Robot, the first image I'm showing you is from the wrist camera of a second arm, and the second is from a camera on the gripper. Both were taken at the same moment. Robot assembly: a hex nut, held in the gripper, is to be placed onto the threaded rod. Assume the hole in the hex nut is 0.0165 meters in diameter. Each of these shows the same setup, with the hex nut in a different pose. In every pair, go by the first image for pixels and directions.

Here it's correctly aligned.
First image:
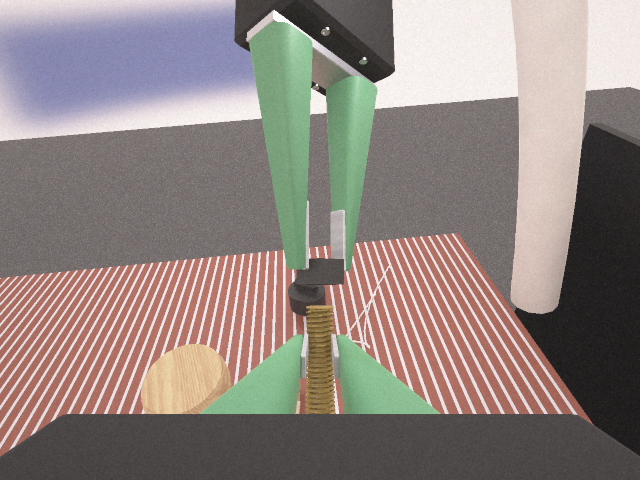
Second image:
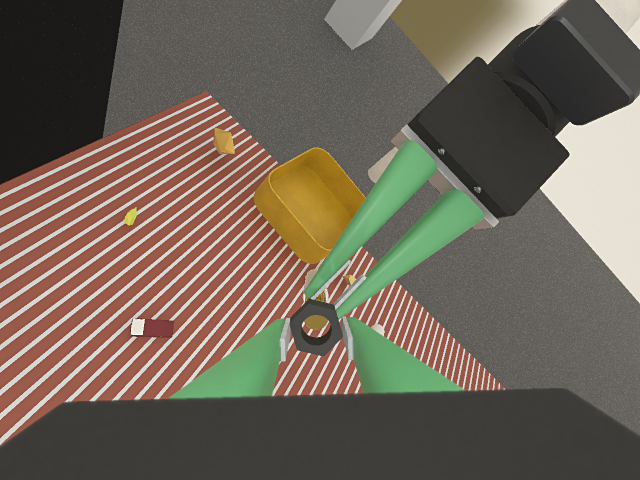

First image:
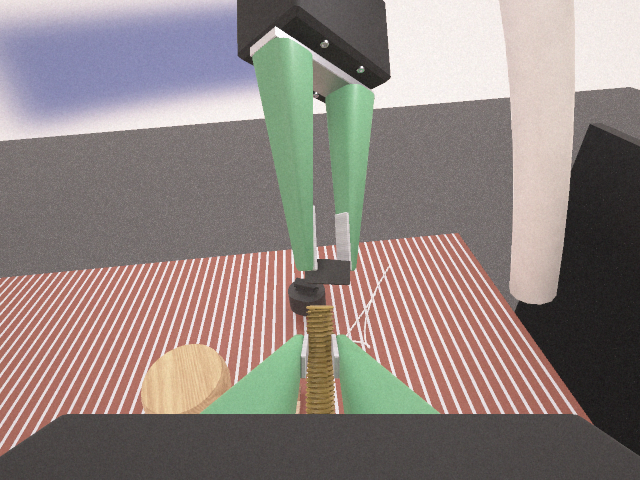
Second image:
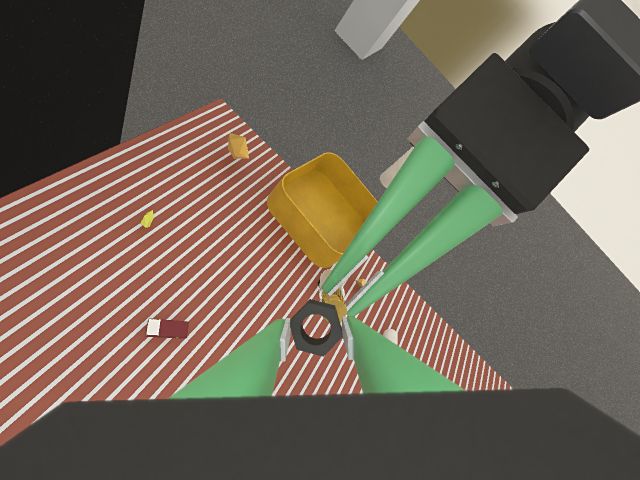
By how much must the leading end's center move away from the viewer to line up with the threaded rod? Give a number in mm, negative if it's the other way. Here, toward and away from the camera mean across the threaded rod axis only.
-10

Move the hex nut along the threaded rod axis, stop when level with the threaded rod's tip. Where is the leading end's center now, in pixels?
(326, 305)

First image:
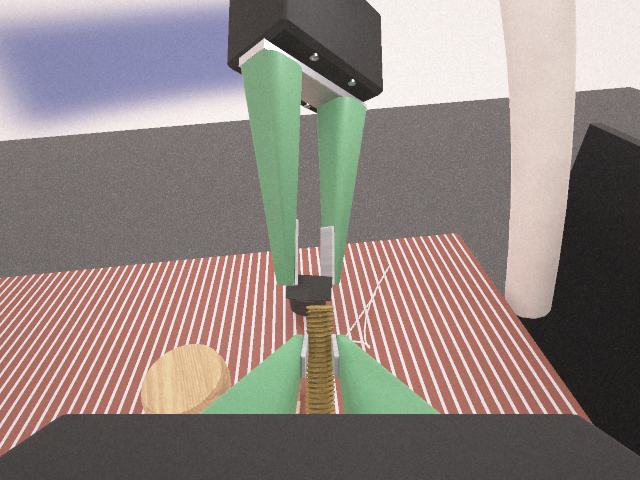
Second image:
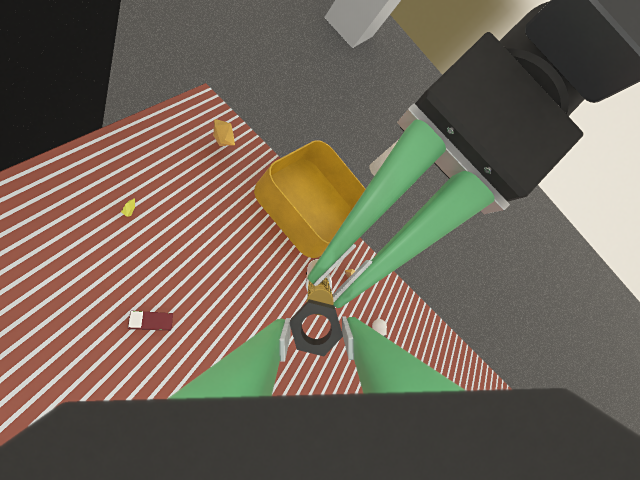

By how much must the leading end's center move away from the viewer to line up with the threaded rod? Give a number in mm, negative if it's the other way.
-10

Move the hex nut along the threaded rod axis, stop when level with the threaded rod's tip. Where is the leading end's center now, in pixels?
(308, 305)
